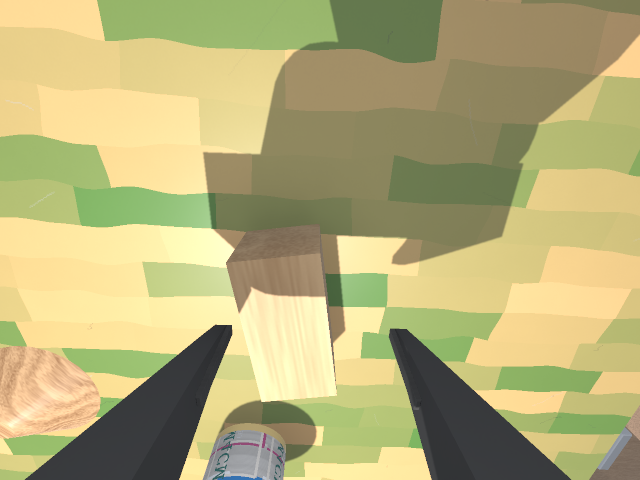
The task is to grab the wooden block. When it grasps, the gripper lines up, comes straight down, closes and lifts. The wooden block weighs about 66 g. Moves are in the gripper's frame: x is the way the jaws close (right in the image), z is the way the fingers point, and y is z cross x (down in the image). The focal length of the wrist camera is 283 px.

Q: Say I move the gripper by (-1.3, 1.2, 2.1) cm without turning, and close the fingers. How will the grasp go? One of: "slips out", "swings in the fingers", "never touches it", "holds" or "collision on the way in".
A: holds
